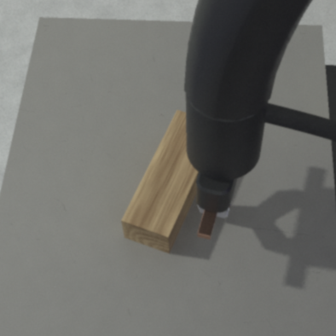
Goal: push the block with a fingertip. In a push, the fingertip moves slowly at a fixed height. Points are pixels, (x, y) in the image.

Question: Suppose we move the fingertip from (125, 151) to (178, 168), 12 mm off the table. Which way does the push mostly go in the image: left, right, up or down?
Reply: right

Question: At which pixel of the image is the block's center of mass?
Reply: (173, 179)

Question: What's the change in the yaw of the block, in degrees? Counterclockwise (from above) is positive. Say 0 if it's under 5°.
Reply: -13
